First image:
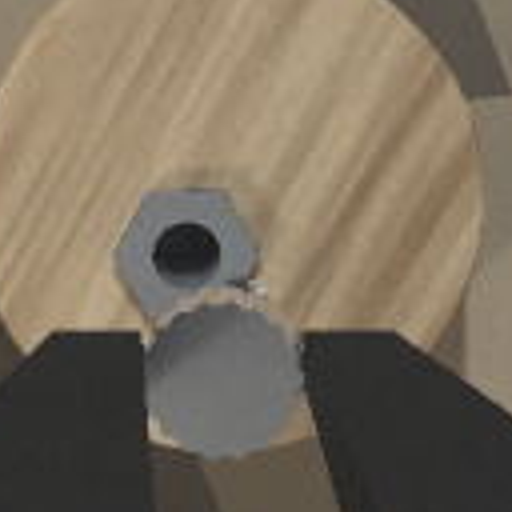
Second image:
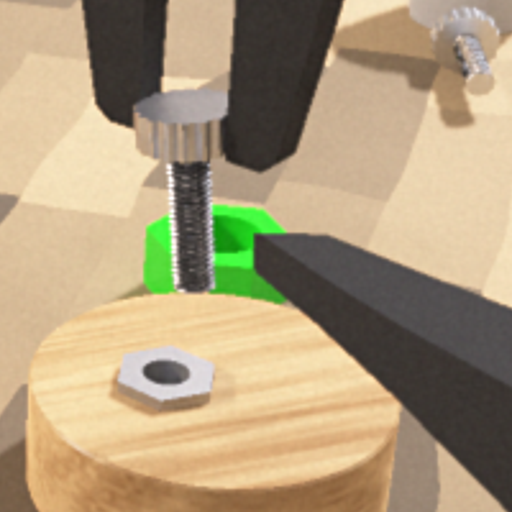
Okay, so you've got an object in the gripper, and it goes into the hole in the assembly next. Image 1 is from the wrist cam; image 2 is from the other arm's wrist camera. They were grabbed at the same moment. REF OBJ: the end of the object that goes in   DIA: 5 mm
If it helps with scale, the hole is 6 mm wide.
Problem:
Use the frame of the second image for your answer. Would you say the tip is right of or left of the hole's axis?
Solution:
right
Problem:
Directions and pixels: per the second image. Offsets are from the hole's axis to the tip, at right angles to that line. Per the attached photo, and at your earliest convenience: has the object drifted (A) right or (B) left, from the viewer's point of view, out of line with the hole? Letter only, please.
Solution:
A
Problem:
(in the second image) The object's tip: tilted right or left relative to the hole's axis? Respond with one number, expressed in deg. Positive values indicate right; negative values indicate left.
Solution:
5.4
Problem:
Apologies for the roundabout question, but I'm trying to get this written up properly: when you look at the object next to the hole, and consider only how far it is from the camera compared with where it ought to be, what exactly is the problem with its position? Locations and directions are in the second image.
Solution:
It's too close to the camera
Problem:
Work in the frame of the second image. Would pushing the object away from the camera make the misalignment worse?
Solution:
No
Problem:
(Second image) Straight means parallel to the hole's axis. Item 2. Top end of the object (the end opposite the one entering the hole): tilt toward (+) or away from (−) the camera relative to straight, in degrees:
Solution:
-3.7°
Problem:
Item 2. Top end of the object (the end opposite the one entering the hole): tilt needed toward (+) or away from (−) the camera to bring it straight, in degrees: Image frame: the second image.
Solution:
3.7°
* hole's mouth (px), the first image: (186, 255)
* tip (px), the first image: (240, 305)
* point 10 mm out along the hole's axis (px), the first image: (190, 281)
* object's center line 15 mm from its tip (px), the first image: (228, 352)
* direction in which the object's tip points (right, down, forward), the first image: [0.11, -0.24, 0.97]
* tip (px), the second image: (194, 286)
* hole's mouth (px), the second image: (166, 372)
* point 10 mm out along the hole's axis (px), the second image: (170, 305)
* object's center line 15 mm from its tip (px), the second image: (189, 172)
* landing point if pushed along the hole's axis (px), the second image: (187, 387)
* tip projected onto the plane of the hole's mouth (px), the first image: (231, 266)
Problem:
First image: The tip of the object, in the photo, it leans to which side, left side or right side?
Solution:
right
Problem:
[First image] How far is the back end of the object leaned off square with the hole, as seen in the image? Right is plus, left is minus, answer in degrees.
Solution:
-6.5°
